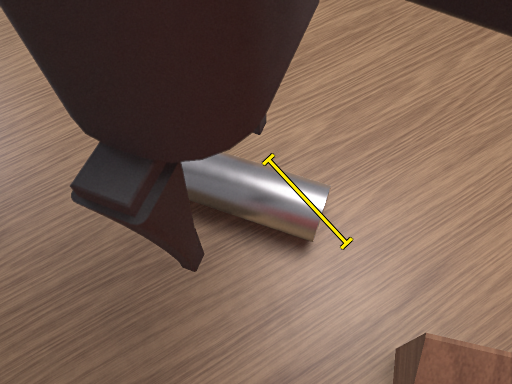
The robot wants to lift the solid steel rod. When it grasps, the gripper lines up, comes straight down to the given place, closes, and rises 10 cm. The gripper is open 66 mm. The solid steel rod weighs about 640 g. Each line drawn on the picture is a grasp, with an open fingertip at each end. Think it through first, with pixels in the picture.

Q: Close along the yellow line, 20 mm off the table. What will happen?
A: Open fingertips: [268, 159] and [346, 243]
Way in: clear.
The fingers overlap it by 13 mm from their tips.
They meet a corner or a slope.
That's too steep for friction to hold.
Answer: It slips out as the fingers close.
